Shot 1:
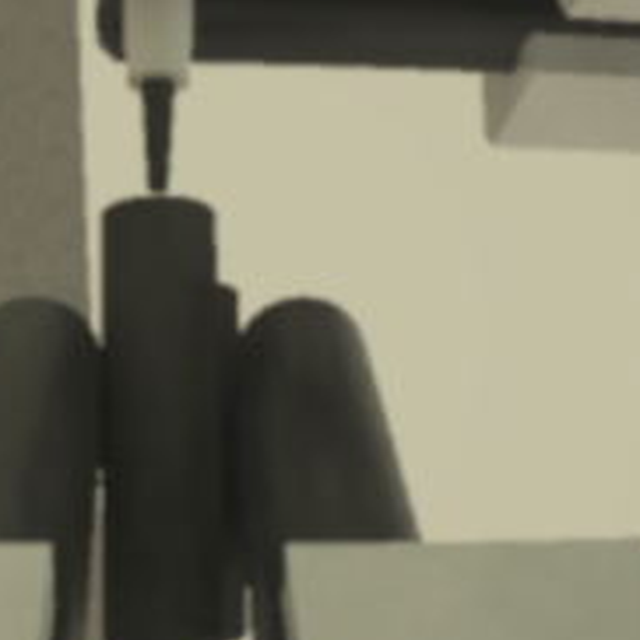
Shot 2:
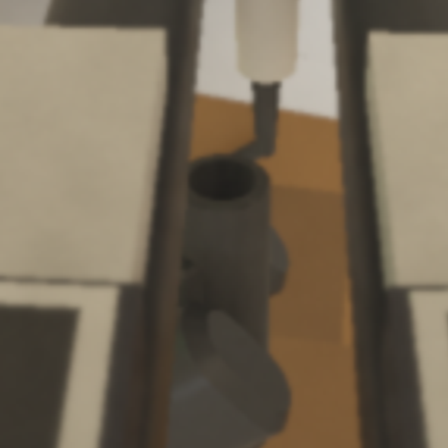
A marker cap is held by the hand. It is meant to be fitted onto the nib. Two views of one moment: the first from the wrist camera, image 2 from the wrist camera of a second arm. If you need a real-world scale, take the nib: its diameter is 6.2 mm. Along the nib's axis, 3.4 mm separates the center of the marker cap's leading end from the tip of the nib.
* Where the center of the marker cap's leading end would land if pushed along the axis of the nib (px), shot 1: (158, 172)
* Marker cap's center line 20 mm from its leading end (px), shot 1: (161, 454)
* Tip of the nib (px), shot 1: (157, 189)
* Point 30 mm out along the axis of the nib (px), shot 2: (263, 371)
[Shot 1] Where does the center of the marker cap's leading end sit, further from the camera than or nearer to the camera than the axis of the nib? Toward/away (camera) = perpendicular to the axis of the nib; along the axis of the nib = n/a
Nearer
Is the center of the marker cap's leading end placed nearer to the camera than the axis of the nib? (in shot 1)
Yes
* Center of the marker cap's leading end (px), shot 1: (158, 212)
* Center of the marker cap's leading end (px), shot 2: (222, 179)
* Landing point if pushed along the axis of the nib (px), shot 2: (222, 151)
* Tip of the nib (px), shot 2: (265, 152)
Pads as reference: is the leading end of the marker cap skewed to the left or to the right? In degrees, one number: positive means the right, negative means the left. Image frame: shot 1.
-0.8
